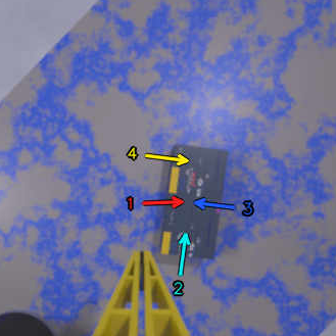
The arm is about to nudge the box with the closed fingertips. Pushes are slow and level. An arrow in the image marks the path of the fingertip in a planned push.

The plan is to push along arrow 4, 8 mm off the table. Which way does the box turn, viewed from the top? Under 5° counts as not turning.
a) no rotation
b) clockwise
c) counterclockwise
b
